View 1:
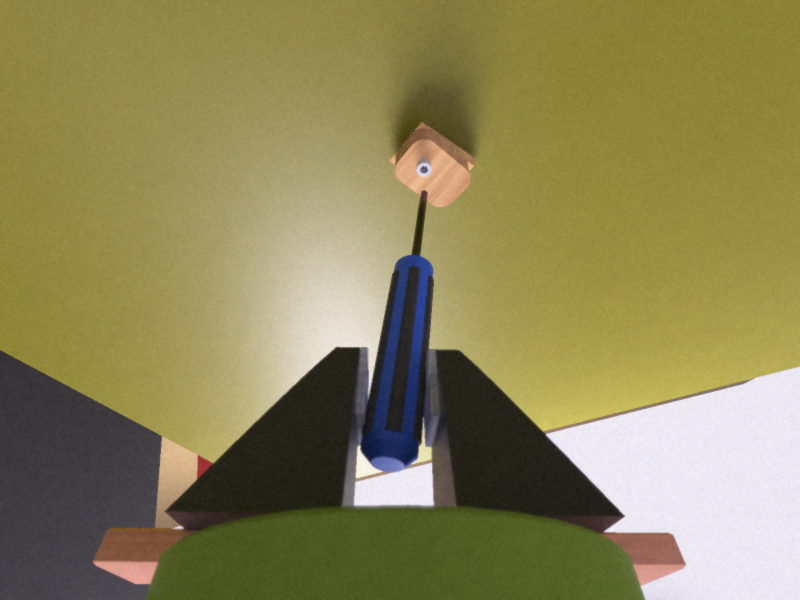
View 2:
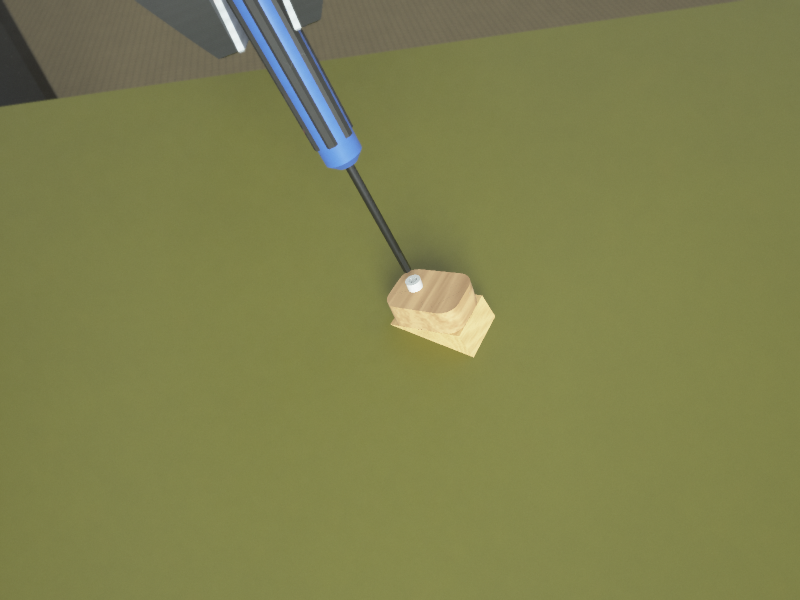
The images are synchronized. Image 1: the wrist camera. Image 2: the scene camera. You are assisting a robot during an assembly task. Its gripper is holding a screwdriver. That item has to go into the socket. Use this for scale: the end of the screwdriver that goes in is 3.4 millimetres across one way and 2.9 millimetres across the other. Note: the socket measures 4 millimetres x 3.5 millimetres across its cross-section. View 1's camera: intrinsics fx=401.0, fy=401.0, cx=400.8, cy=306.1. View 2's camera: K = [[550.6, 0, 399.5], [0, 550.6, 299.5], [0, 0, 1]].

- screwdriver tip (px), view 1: (424, 193)
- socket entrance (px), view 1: (424, 169)
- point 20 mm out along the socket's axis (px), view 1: (425, 192)
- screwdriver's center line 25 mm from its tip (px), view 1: (420, 223)
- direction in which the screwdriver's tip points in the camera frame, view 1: [0.11, -0.70, 0.70]
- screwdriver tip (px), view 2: (407, 270)
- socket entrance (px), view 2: (412, 280)
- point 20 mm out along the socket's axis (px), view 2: (397, 243)
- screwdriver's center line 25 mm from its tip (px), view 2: (381, 223)
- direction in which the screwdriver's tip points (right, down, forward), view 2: [0.41, 0.69, 0.59]
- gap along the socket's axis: 10.0 mm
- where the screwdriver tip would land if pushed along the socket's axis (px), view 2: (415, 288)
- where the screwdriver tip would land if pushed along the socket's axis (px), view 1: (423, 182)
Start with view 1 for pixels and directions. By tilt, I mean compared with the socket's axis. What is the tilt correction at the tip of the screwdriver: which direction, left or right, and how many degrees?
Left, 5°
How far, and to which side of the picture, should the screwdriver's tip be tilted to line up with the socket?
5° to the left
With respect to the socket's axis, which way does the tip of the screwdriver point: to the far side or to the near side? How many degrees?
2° to the far side
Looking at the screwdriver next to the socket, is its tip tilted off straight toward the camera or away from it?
Its tip is tilted off away from the camera.
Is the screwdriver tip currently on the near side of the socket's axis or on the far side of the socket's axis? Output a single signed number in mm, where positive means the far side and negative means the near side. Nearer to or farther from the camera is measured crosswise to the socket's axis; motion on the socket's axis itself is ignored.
6.1
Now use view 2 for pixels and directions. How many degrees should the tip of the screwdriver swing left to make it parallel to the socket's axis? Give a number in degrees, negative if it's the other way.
6
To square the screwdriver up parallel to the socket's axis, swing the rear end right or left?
right
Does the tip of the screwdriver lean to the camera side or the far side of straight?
It leans to the camera side, by 2°.
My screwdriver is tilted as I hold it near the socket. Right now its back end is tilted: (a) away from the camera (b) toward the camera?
a
